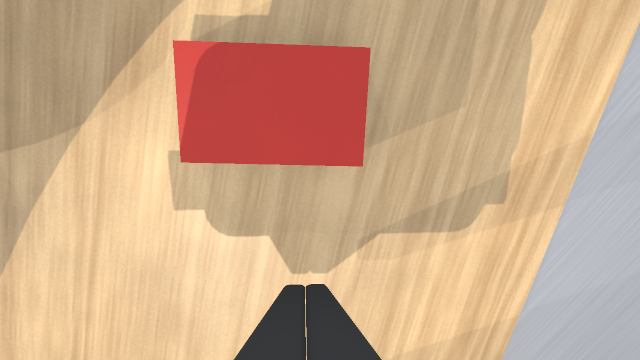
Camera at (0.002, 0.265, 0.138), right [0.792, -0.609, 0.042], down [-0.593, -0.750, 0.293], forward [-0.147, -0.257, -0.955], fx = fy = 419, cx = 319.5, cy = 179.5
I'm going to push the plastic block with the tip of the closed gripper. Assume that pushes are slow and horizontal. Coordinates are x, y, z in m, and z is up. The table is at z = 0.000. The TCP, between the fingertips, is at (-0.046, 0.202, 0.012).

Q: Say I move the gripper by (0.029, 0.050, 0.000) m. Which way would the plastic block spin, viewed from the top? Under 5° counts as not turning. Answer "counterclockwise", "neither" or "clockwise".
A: neither

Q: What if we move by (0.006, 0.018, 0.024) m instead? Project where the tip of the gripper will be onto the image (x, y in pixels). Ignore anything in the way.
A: (281, 284)

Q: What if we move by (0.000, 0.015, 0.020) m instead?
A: (274, 298)
